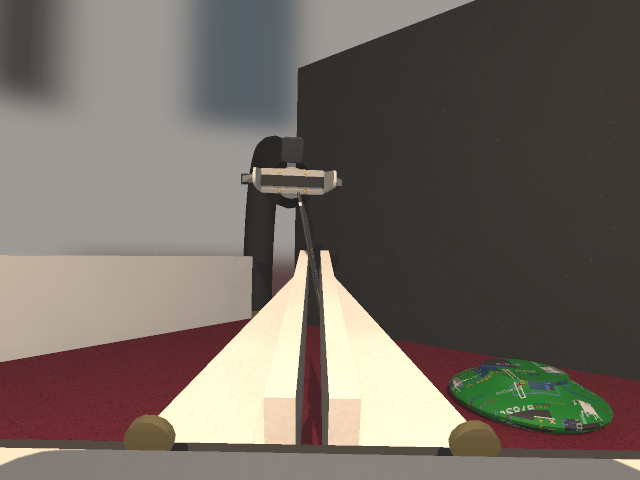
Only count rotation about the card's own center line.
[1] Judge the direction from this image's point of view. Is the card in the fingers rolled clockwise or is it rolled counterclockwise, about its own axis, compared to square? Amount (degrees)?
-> counterclockwise, 11°
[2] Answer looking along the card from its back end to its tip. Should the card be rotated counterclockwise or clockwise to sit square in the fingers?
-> clockwise
